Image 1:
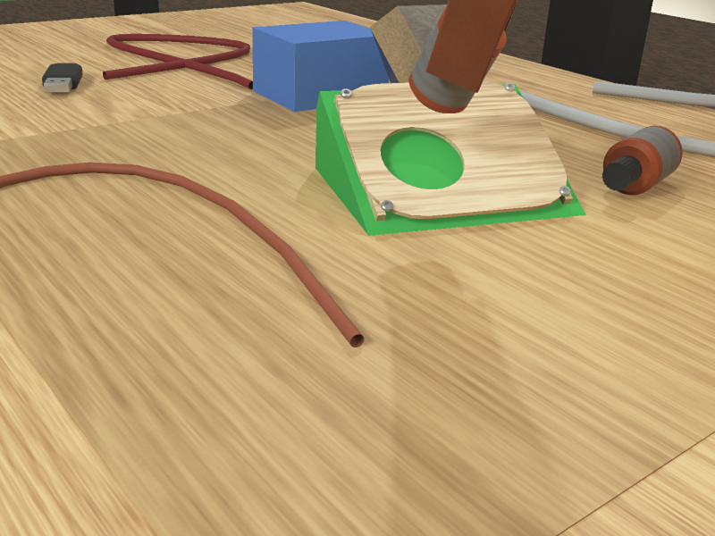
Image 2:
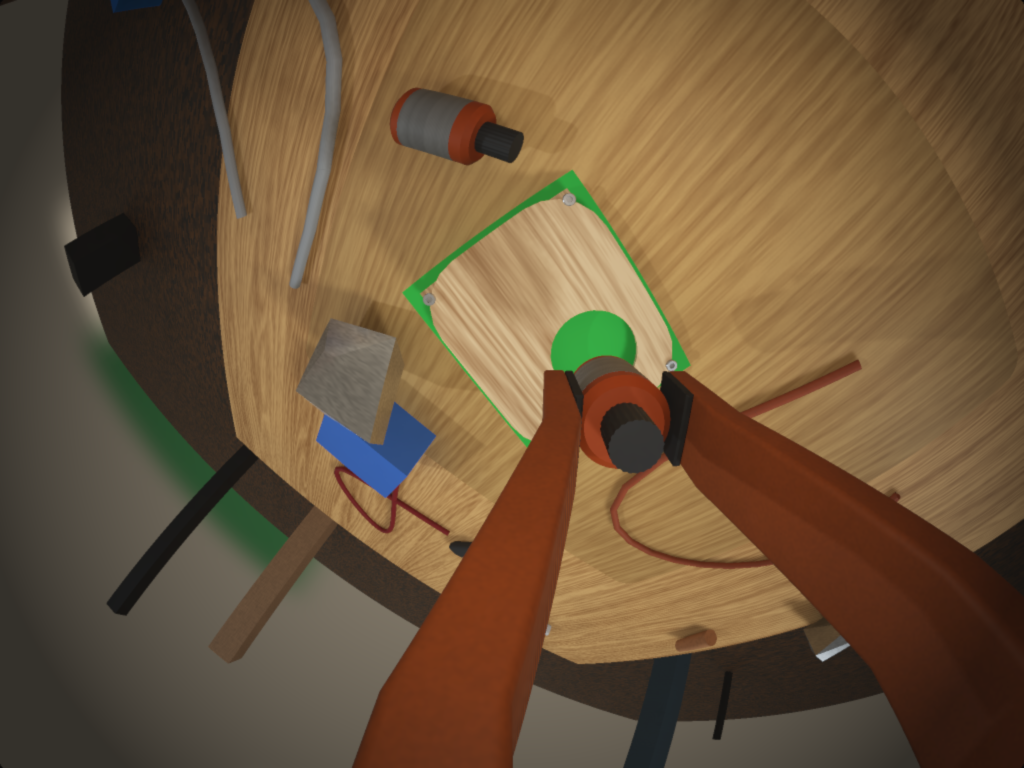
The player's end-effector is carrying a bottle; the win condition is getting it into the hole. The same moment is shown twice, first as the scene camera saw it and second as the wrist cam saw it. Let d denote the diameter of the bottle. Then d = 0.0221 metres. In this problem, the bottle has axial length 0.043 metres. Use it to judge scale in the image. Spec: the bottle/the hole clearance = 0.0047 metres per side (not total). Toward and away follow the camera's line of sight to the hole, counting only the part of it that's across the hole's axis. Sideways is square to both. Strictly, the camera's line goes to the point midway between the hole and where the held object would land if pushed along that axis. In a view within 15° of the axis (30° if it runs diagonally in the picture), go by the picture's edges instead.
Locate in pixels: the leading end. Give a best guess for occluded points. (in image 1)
(436, 94)
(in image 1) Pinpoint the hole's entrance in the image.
(422, 157)
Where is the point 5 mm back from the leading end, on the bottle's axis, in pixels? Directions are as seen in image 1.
(442, 83)
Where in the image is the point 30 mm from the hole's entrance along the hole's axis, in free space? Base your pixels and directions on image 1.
(444, 94)
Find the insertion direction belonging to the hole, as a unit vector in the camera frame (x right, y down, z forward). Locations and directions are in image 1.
[-0.18, 0.60, 0.78]
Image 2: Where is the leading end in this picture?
(604, 391)
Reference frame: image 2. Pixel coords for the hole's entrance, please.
(595, 354)
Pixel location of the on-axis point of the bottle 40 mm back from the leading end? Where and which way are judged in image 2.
(633, 441)
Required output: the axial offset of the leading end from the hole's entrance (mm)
27 mm
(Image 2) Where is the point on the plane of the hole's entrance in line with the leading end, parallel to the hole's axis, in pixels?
(588, 361)
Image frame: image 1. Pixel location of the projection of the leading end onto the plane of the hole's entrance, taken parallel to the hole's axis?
(417, 150)
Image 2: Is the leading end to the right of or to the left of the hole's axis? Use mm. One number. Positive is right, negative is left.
-3
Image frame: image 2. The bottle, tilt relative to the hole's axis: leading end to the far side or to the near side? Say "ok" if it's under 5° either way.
far side
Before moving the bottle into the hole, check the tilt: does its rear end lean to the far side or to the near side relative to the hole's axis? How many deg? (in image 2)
near side, 10.3°
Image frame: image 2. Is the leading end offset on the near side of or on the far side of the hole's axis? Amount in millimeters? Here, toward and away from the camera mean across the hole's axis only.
far side, 1 mm
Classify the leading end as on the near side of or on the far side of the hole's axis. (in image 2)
far side
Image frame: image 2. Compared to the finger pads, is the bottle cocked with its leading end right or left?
right
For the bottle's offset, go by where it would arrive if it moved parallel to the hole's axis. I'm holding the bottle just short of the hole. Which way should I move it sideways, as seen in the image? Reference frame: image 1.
Right.
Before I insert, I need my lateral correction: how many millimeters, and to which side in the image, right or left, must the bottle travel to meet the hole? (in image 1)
3 mm, right
